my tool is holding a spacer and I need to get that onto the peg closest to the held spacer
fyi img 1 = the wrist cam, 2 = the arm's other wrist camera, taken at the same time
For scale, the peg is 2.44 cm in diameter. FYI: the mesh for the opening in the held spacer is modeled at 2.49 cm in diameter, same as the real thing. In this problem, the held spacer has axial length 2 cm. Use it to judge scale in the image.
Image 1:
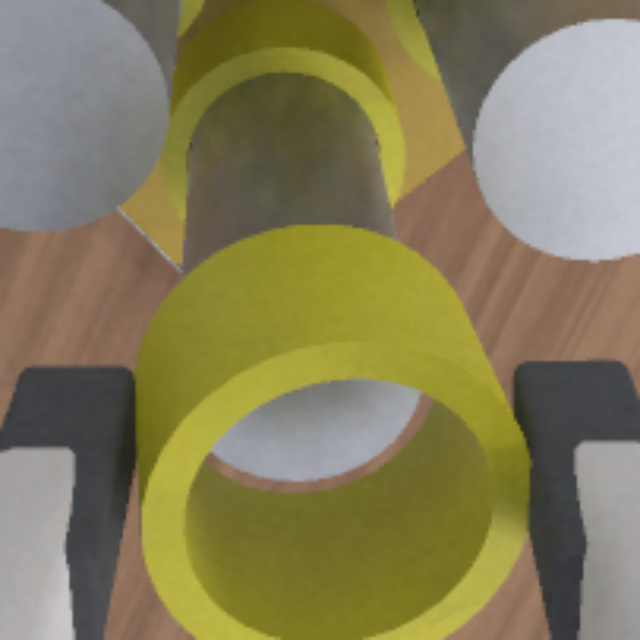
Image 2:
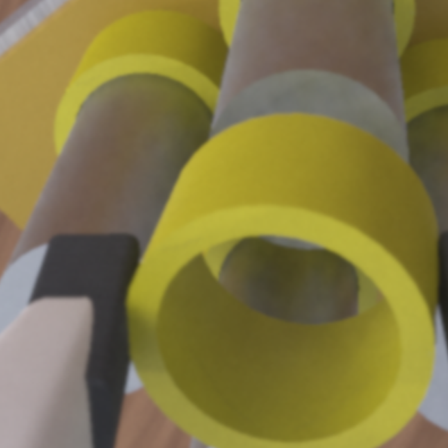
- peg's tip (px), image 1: (299, 375)
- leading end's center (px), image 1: (306, 378)
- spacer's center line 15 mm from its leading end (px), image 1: (331, 478)
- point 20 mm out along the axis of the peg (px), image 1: (308, 505)
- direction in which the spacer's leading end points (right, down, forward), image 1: [-0.14, -0.34, 0.93]
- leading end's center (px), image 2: (302, 234)
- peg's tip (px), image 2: (307, 161)
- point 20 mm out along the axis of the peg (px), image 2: (302, 255)
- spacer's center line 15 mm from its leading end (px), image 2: (284, 312)
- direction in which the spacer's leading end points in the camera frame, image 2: [0.14, -0.34, 0.93]
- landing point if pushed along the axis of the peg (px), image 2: (304, 197)
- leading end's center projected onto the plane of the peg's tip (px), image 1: (303, 331)
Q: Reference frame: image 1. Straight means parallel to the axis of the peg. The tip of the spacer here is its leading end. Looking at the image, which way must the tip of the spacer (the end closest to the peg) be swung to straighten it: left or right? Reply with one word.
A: right
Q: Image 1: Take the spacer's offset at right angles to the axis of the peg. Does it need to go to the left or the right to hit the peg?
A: left
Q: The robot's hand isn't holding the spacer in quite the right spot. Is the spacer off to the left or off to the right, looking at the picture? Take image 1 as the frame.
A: It's off to the right.
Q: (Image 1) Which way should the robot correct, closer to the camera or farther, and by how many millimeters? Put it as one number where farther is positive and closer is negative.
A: +4.9 mm
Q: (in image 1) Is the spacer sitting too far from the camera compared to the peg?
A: No
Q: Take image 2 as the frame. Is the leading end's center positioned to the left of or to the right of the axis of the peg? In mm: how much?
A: left, 0.1 mm
